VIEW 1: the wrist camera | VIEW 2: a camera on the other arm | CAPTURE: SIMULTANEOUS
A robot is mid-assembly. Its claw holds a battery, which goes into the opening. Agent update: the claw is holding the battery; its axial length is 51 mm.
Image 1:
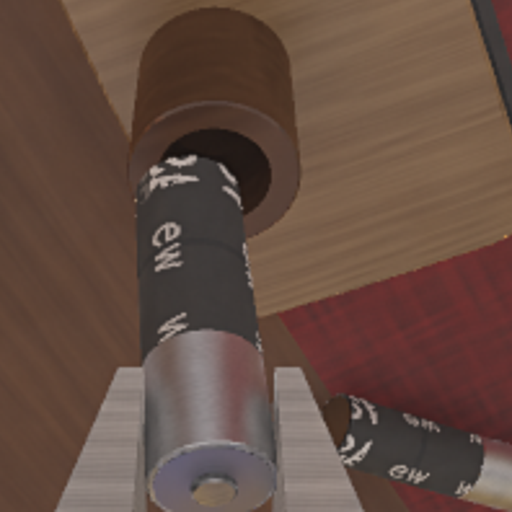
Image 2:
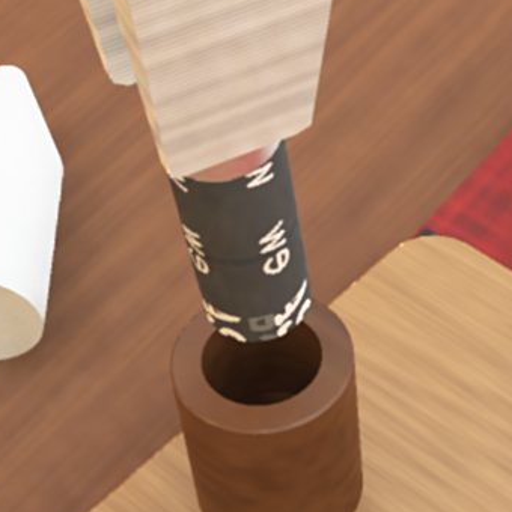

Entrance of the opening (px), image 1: [214, 176]
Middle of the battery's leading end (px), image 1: [187, 195]
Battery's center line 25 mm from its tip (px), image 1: [198, 323]
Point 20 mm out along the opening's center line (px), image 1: [213, 262]
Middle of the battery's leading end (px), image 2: [257, 298]
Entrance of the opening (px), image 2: [261, 357]
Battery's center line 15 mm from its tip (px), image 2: [242, 229]
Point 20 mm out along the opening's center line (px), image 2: [247, 256]
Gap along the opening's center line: 7.4 mm
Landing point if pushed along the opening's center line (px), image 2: [262, 333]
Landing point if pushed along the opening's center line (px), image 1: [188, 166]

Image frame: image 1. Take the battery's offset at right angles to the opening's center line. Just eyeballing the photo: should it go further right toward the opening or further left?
It should go further right.

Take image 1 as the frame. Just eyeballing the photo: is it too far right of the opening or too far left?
It's too far left.

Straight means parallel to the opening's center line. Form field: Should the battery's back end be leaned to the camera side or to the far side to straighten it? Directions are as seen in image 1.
The back end should be leaned 4° to the camera side.

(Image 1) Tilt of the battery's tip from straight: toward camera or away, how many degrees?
Toward, 4°

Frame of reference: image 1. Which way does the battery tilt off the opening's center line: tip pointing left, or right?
Left

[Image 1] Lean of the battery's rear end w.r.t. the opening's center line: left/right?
Right

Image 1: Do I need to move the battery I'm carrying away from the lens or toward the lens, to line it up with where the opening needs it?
I need to move it away from the lens.

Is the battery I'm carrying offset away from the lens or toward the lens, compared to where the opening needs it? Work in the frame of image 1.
It's offset toward the lens.

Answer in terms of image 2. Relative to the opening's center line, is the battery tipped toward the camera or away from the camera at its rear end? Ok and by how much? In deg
Toward, 6 deg

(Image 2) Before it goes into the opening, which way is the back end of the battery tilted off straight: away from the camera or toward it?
The back end is tilted 6° toward the camera.
